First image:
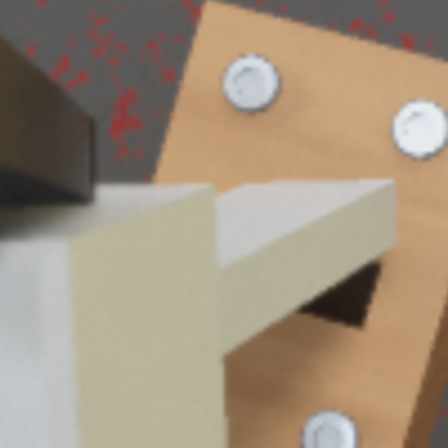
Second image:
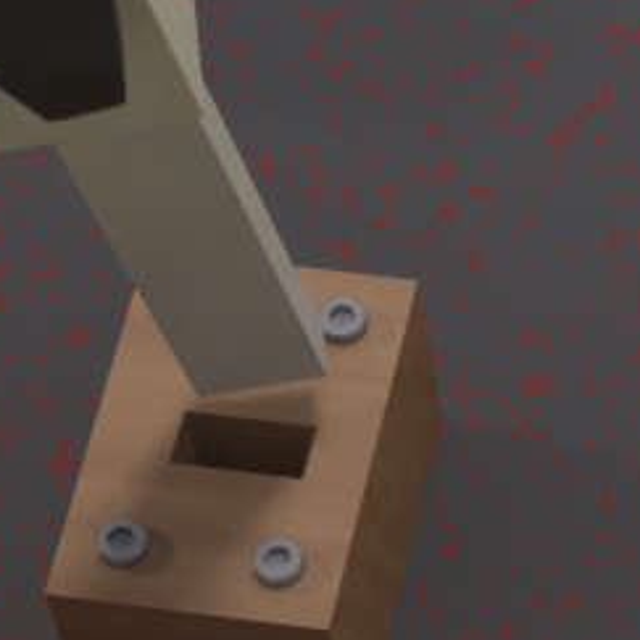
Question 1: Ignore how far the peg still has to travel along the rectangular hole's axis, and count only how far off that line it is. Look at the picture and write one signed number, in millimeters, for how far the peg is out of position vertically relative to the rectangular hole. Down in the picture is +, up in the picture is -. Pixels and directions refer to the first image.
-4.5 mm

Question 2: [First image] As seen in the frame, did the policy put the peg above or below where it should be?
Above

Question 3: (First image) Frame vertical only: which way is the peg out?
Toward the top

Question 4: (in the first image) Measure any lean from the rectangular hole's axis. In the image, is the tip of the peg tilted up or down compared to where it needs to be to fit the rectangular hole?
up

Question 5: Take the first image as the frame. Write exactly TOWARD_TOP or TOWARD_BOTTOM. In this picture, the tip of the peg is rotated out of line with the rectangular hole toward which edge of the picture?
TOWARD_TOP

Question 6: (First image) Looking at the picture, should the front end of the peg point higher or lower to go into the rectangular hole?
lower

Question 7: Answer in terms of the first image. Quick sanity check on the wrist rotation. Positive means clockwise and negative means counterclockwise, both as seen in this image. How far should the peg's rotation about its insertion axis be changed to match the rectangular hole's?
16.7°

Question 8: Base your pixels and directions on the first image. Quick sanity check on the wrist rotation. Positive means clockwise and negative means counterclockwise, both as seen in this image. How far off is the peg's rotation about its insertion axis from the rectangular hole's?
-16.7°

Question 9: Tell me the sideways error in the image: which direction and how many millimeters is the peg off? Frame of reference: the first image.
Right, 2.5 mm

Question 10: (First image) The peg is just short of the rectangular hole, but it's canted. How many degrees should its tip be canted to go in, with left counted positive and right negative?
+4.6°
